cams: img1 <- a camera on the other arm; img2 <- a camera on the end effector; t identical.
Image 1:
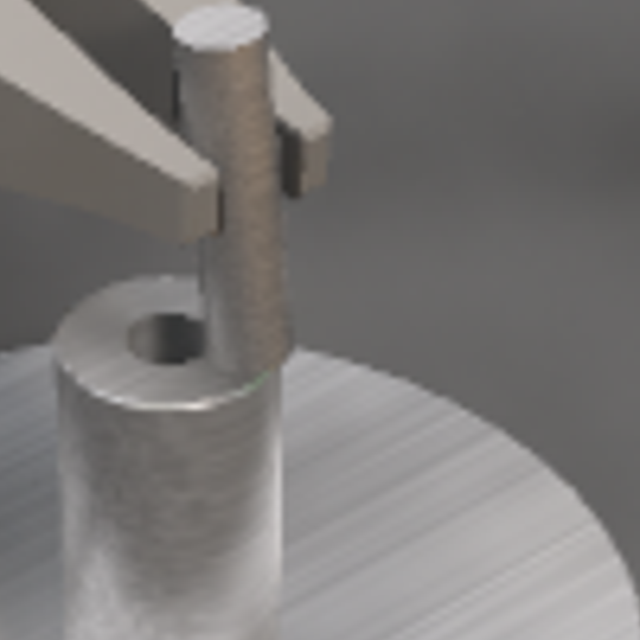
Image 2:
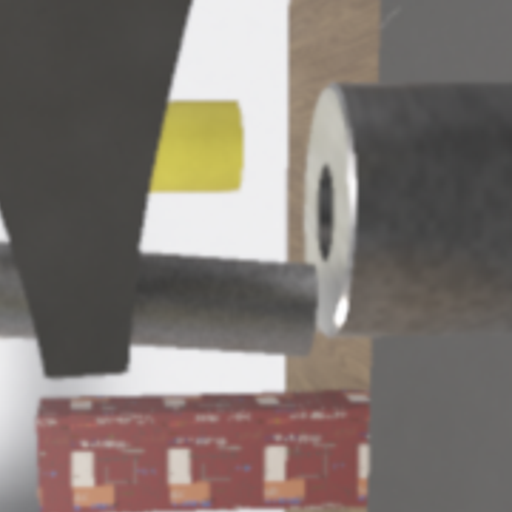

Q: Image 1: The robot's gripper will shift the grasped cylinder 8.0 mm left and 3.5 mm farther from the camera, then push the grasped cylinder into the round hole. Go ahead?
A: Not yet. Swing the grasped cylinder's tail end 4 degrees right, pivoting on its tip. Then make that move, and guide it straight in.
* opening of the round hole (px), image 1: (167, 338)
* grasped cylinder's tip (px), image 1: (249, 348)
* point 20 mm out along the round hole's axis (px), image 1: (165, 169)
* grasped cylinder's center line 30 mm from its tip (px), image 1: (225, 82)
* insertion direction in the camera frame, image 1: [0.10, 0.86, 0.51]
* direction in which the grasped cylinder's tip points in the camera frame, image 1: [0.17, 0.87, 0.46]
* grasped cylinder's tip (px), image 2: (309, 310)
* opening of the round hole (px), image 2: (325, 212)
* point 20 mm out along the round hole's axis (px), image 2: (103, 214)
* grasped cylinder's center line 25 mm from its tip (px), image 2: (33, 291)
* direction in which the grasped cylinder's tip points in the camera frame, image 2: [0.99, 0.05, 0.11]
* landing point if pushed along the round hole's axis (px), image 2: (325, 310)
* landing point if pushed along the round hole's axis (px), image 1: (249, 360)
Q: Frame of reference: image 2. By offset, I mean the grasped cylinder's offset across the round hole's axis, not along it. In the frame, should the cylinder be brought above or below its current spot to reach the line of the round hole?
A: Above
